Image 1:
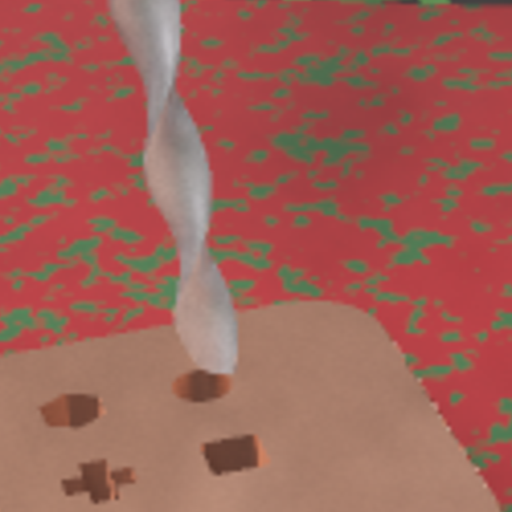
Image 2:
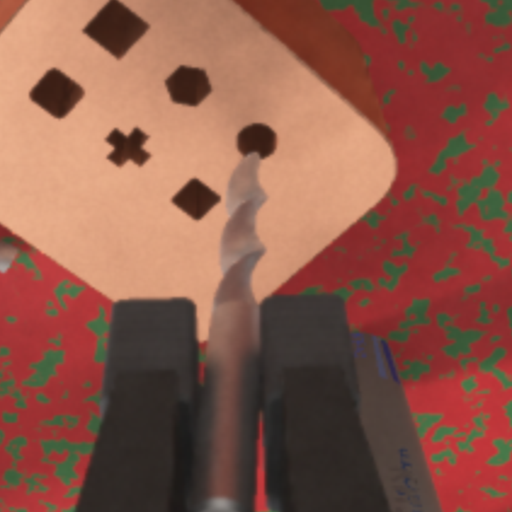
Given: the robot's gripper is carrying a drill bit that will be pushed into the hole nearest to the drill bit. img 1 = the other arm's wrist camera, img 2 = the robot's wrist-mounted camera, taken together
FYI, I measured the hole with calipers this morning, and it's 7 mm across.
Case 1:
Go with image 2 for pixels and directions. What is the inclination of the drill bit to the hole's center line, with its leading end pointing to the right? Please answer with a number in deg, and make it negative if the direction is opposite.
+3
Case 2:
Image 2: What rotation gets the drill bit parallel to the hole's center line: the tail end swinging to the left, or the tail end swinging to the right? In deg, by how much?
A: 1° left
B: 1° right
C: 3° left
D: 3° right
D
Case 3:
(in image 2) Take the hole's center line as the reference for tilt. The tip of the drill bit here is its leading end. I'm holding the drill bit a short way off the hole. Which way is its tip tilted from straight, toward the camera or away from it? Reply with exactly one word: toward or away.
away
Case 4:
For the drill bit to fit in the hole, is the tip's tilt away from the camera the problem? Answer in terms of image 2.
Yes
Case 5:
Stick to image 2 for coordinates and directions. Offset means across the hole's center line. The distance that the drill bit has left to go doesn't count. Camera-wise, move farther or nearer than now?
Nearer
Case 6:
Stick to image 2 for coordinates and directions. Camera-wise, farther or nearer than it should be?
Farther
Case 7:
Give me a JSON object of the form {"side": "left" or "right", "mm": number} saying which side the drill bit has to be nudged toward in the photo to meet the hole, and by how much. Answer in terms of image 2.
{"side": "right", "mm": 2}
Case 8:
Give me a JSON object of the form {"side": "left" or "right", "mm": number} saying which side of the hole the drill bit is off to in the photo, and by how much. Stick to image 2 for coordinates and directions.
{"side": "left", "mm": 2}
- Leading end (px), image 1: (213, 363)
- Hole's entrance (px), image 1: (201, 385)
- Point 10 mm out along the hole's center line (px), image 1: (194, 305)
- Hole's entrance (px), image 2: (257, 141)
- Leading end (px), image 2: (249, 169)
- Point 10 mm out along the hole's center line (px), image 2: (259, 170)
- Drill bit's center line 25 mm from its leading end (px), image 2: (243, 242)
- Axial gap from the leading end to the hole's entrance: 4 mm
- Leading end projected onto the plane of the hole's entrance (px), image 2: (248, 157)
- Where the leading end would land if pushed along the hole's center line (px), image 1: (216, 397)
